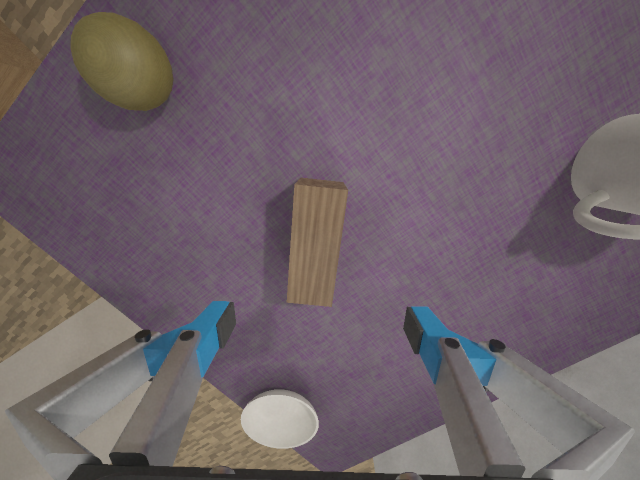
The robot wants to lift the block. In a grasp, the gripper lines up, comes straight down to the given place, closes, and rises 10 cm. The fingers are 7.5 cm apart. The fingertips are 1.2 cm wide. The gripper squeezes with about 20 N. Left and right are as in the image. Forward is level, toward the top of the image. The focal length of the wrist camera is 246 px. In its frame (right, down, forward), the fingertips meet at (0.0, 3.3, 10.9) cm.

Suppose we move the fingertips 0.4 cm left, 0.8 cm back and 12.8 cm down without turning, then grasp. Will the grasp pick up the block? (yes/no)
yes

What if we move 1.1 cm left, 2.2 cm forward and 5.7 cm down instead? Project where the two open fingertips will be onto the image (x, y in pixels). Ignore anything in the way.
(244, 227) and (363, 230)

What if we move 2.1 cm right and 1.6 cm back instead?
(284, 342) and (446, 347)

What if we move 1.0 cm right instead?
(257, 313) and (427, 317)

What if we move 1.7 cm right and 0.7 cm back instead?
(273, 325) and (439, 330)

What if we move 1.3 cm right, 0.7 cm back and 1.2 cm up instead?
(258, 346) and (443, 352)

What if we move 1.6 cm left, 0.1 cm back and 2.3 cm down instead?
(220, 286) and (360, 290)

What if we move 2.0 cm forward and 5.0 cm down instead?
(259, 233) and (382, 236)

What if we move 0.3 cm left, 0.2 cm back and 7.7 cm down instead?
(266, 250) and (367, 253)
